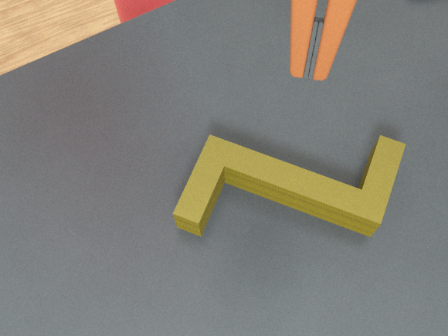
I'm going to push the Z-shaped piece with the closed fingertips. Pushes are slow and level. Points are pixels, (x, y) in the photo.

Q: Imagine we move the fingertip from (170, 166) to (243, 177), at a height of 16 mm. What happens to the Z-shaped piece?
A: It slides along with almost no turn.
